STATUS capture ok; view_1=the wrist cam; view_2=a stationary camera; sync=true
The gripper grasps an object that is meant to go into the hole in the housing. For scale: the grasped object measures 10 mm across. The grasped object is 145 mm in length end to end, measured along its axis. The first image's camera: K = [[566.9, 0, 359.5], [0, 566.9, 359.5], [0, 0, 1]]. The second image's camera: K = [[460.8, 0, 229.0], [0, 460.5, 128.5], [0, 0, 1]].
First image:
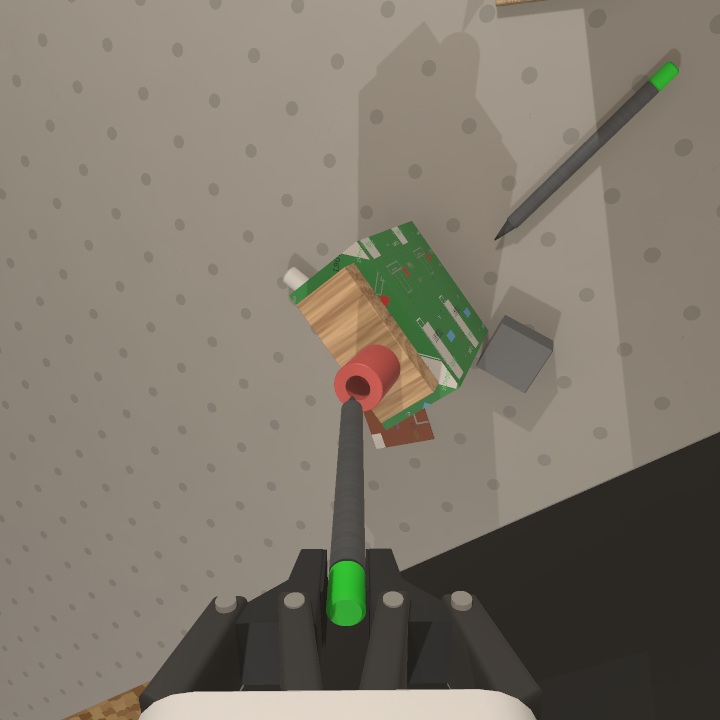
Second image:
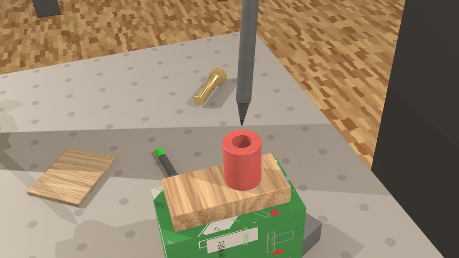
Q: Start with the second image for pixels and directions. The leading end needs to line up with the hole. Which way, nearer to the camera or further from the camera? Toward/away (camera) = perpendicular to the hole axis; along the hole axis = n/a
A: Nearer
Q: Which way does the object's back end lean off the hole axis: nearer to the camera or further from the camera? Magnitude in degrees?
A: Further, 19 degrees
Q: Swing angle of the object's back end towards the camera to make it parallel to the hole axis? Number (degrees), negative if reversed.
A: +19
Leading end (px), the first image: (352, 396)
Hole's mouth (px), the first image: (357, 387)
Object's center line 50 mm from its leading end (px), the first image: (351, 442)
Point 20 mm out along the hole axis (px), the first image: (343, 402)
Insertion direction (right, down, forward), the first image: [0.33, -0.31, 0.89]
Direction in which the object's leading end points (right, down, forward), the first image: [0.00, -0.31, 0.95]
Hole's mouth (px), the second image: (241, 141)
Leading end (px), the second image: (241, 125)
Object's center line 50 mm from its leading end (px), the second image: (247, 48)
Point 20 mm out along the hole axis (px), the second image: (241, 117)
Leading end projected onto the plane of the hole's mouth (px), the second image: (242, 139)
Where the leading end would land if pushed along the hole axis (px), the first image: (360, 387)
